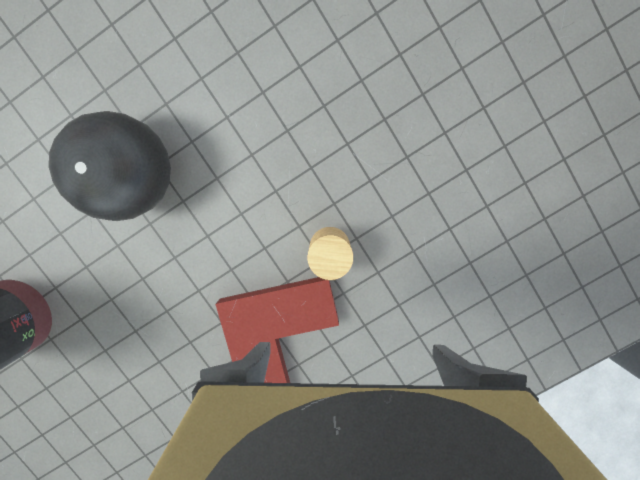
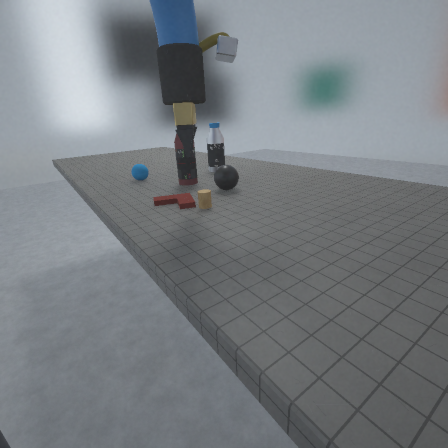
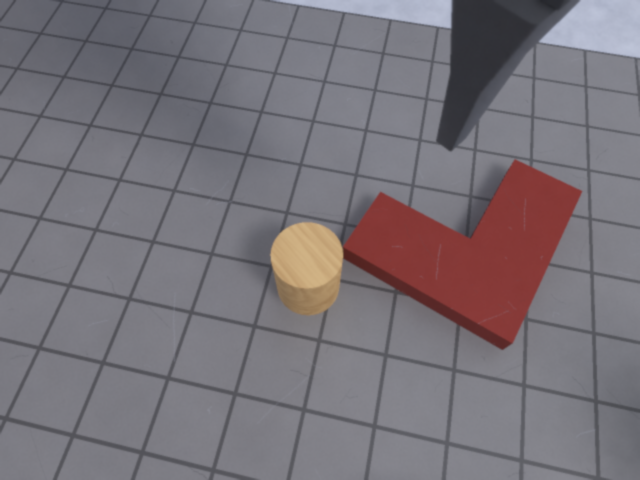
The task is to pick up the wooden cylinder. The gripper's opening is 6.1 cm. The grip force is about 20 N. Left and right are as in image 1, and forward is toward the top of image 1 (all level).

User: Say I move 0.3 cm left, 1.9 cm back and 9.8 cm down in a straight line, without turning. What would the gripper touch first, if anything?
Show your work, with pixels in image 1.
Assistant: Path of the gripper's tip: (351, 349) to (336, 305)
Height above the table: 9.8 cm to 0.0 cm
After 9.0 cm, a finger hits the L-shaped plastic part at (286, 304).
Answer: The L-shaped plastic part
